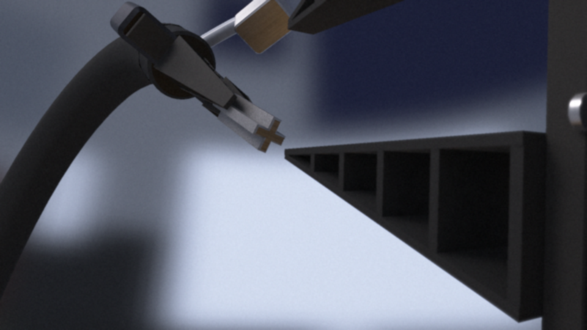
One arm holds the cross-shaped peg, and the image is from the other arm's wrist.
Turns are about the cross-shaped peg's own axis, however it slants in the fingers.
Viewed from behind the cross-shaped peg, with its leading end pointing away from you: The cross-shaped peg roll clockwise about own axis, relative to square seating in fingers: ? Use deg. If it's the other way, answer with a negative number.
+14
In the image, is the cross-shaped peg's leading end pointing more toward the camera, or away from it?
Toward
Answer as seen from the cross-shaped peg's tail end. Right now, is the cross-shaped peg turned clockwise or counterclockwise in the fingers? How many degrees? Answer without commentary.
Clockwise, 14°
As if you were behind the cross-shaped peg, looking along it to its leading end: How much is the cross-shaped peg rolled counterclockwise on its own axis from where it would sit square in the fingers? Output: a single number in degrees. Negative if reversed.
-14
